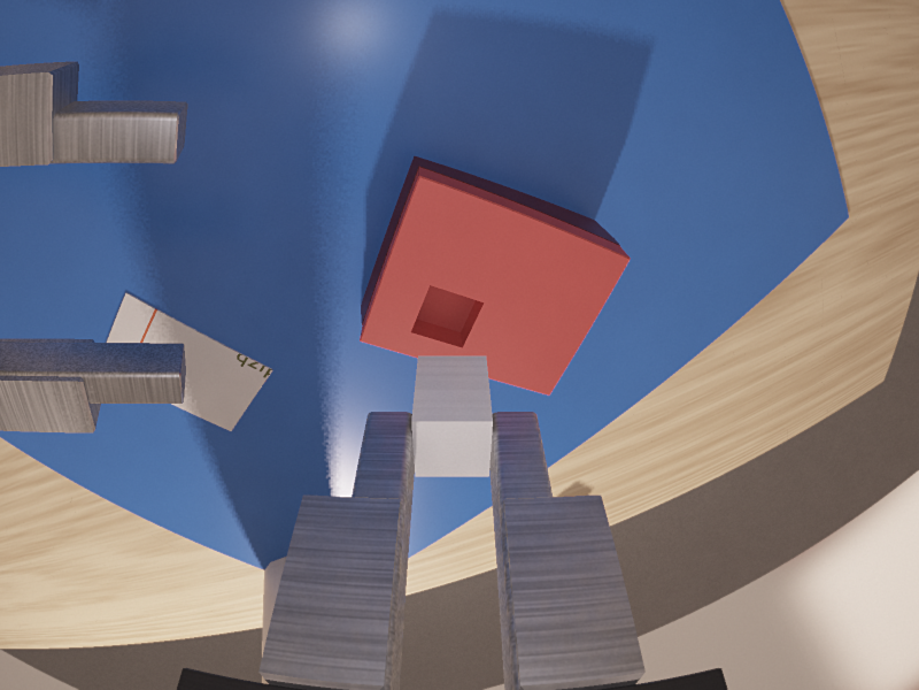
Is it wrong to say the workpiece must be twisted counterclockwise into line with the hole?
Yes
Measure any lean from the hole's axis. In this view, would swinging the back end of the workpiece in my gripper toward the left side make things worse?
Yes
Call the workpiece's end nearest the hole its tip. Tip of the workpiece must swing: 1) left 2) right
1
